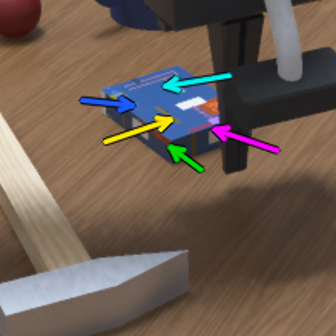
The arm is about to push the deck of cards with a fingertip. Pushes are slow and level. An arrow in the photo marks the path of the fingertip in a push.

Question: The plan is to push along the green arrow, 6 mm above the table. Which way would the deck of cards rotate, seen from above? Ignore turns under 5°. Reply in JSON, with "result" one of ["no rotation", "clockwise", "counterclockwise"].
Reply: {"result": "clockwise"}

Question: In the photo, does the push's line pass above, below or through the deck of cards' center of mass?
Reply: Below it

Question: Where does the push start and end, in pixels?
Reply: From (201, 169) to (170, 147)
